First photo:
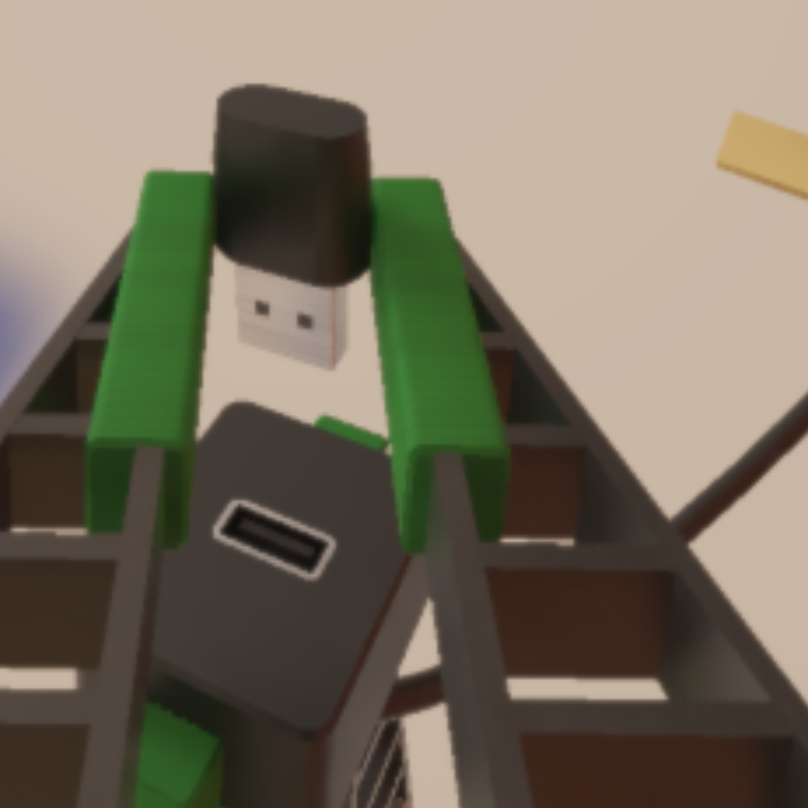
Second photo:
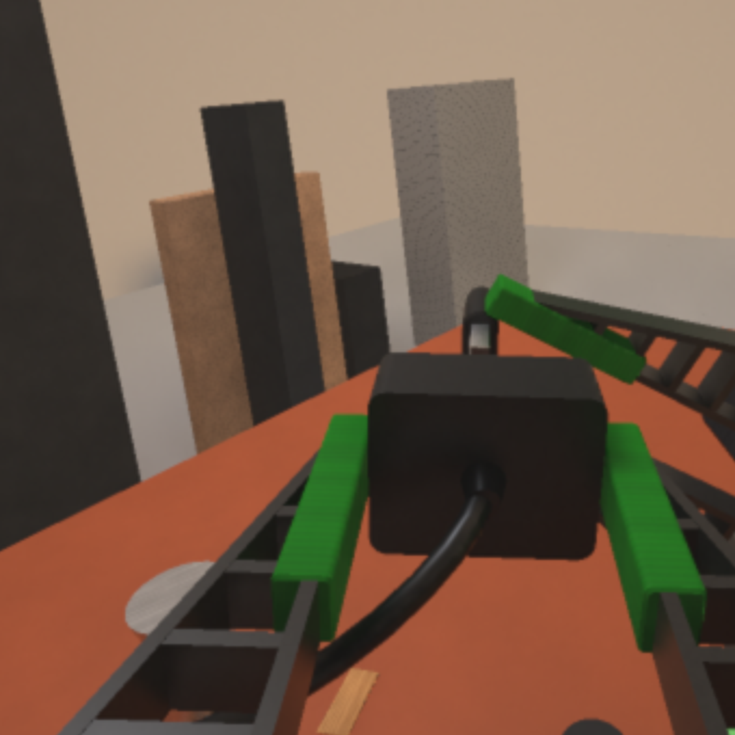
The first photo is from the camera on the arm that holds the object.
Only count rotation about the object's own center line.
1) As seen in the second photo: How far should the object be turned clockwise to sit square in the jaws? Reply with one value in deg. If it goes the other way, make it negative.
26
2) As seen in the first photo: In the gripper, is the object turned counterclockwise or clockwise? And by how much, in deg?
Clockwise, 26°
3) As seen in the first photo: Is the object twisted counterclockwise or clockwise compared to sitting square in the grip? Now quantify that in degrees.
Clockwise, 26°
